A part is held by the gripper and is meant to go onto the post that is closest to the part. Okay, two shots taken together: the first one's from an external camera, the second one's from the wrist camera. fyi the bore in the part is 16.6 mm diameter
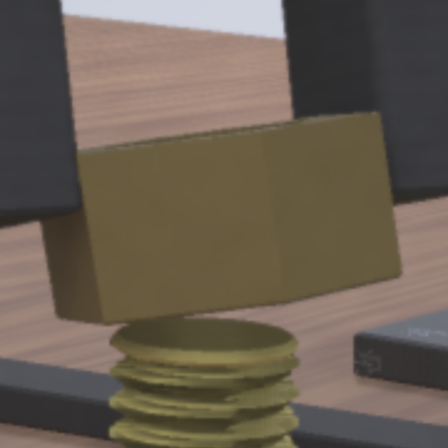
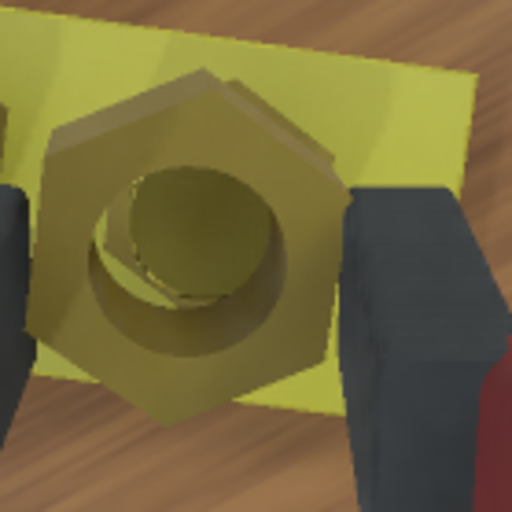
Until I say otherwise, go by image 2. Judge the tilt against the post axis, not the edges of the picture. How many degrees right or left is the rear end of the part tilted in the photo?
6° right.
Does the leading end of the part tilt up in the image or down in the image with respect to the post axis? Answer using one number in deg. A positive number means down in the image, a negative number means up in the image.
-10
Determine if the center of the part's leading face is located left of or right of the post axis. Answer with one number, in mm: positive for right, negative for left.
-2.1
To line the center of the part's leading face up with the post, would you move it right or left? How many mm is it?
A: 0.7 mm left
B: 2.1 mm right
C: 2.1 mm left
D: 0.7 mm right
B
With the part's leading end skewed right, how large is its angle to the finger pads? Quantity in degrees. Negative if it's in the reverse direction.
-5
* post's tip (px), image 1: (205, 334)
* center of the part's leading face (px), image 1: (228, 298)
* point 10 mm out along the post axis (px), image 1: (207, 214)
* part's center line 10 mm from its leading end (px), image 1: (210, 178)
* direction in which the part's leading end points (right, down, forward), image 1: [0.13, 0.97, 0.20]
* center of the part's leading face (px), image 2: (182, 223)
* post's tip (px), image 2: (206, 221)
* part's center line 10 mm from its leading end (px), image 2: (186, 252)
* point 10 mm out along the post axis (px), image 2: (200, 230)
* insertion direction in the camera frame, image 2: [-0.01, -0.08, 1.00]
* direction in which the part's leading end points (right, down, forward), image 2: [-0.11, -0.25, 0.96]
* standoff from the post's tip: 2.9 mm
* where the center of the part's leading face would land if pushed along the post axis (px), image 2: (184, 221)
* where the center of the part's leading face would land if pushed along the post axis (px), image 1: (228, 332)
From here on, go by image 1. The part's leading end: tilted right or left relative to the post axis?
right
